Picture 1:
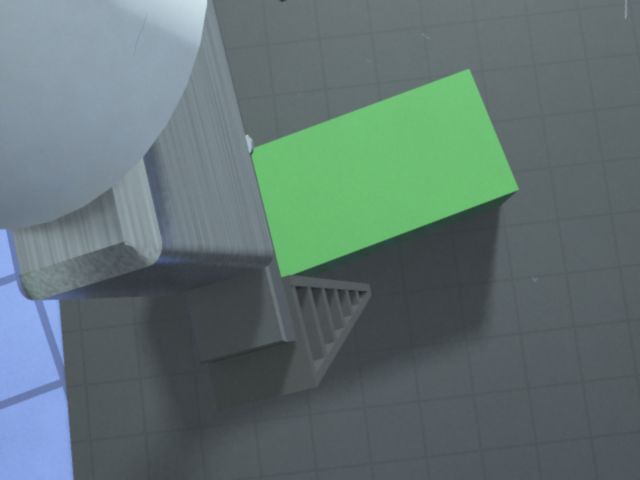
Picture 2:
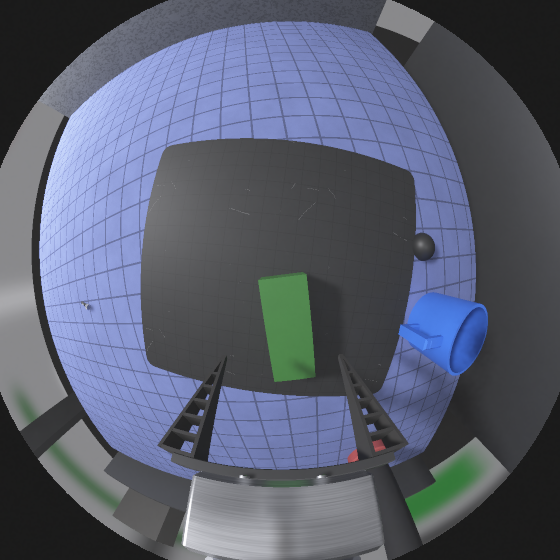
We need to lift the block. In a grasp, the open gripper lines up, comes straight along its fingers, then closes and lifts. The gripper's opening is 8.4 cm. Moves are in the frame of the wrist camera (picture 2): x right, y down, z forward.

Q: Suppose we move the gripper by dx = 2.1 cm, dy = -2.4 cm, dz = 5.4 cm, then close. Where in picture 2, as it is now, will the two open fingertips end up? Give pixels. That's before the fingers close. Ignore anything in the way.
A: (261, 314) and (343, 312)

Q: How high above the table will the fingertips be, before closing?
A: 1.4 cm

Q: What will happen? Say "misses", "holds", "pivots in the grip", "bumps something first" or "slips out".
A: holds
